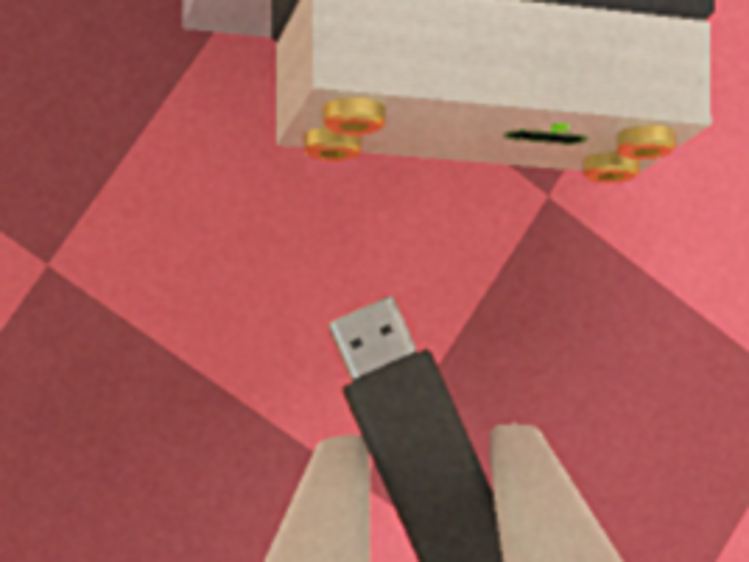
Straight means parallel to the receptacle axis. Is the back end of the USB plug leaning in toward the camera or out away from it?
away
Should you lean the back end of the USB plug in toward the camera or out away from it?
toward
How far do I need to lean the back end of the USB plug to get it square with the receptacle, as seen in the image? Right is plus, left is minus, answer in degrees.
-23.5°
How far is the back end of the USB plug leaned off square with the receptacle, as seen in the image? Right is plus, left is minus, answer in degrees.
23.5°
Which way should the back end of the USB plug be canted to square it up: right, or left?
It should be canted left.
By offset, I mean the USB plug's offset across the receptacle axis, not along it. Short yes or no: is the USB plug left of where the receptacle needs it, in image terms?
Yes
